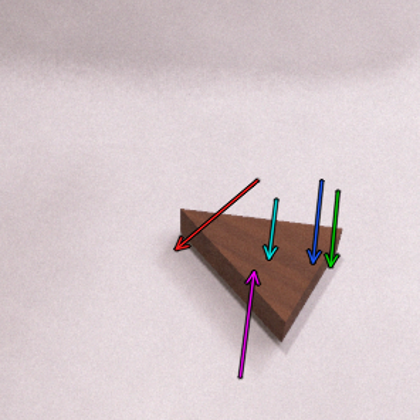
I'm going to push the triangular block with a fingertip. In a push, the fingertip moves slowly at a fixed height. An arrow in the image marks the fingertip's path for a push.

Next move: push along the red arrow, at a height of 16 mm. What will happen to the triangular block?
It slides, and turns counterclockwise by about 30° (seen from above).
